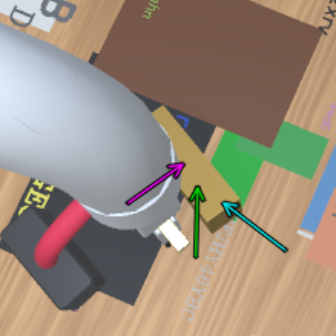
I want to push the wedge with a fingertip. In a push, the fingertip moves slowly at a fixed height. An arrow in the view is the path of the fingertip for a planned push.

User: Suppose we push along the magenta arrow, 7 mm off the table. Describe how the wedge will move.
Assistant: It slides, and turns clockwise by about 25° (seen from above).
